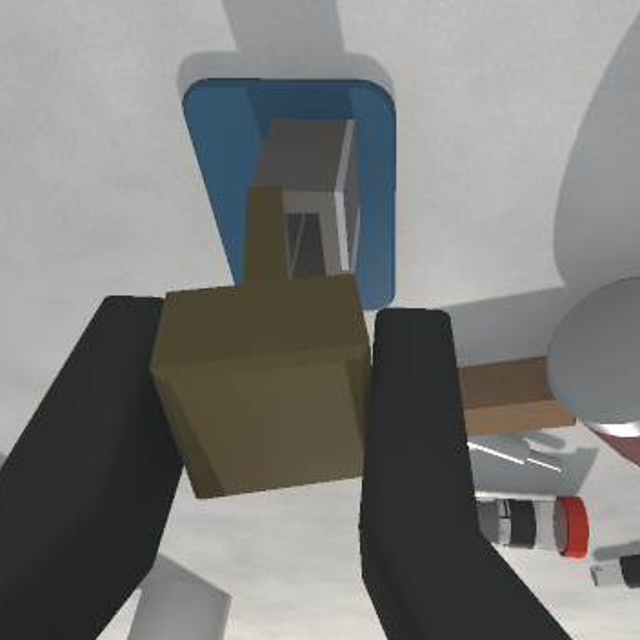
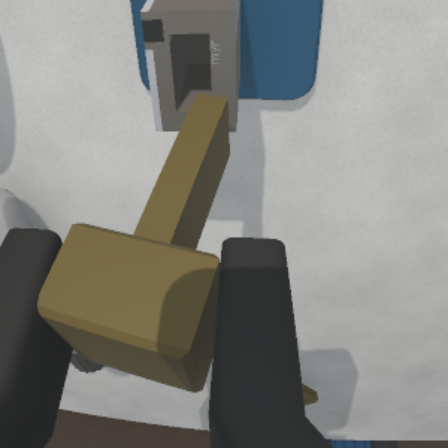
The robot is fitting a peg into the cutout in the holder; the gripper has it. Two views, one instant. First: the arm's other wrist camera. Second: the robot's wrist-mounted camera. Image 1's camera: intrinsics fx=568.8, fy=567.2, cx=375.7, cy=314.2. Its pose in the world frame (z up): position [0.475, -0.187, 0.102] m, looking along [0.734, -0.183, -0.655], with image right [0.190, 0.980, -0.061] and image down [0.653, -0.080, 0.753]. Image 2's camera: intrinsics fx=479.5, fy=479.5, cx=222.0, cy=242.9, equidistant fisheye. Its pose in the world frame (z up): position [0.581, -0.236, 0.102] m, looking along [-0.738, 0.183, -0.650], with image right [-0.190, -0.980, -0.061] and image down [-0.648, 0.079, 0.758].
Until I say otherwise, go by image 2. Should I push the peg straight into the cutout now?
Not yet. Swing the peg's rear end 11° to the right and 13° toward the viewer, pivoting on its tip. Shift the peg 6 mm to the left and 7 mm toward the viewer. Then guide it straight in.
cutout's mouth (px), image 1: (304, 248)
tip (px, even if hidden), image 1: (270, 225)
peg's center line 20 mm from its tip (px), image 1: (271, 293)
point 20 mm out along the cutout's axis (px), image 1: (286, 332)
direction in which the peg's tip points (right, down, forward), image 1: [-0.16, -0.61, 0.78]
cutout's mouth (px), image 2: (191, 74)
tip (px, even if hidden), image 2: (215, 122)
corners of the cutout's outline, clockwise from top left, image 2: (168, 34), (209, 33), (212, 112), (176, 112)
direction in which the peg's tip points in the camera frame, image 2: [0.27, -0.84, 0.47]
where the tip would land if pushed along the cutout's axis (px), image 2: (217, 112)
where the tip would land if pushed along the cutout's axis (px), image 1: (273, 212)

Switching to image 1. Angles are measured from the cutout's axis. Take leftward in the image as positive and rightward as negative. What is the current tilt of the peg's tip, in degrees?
9°

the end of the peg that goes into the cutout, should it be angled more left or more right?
right
